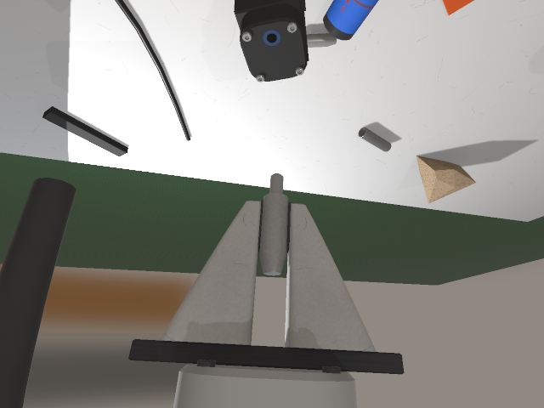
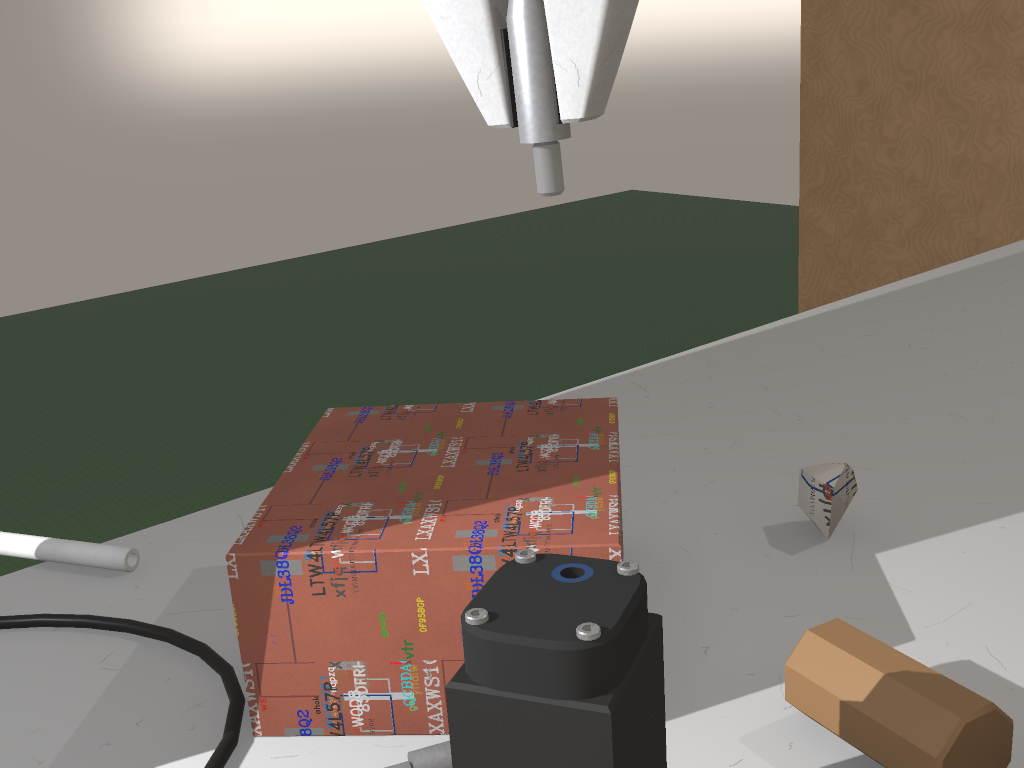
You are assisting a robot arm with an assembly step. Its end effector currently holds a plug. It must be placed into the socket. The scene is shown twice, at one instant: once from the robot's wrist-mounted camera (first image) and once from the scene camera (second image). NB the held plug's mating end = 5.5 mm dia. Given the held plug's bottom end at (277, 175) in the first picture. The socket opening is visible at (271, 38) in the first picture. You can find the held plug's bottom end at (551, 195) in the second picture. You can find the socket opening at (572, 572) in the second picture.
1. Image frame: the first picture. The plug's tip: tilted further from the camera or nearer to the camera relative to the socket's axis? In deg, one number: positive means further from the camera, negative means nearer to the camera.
0
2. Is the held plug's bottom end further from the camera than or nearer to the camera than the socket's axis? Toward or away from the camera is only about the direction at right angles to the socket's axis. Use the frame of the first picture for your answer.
Further
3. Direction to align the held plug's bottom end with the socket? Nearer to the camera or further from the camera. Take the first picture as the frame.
Nearer
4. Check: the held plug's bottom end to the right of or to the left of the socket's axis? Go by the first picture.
Right
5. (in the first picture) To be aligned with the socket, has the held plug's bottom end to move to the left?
Yes
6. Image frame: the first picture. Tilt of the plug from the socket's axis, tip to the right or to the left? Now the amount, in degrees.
4° right
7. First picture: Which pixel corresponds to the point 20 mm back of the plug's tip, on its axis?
(274, 218)
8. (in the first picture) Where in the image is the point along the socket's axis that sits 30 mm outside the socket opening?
(272, 77)
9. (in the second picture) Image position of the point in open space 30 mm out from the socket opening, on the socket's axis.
(565, 449)
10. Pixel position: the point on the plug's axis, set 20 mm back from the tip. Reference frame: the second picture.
(540, 94)
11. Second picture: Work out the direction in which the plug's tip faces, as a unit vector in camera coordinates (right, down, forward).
[0.12, 0.96, 0.26]
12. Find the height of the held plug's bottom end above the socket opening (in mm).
85.9
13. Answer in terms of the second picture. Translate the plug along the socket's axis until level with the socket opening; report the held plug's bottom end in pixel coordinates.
(572, 577)
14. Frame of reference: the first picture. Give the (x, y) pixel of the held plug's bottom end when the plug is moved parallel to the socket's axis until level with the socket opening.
(274, 41)
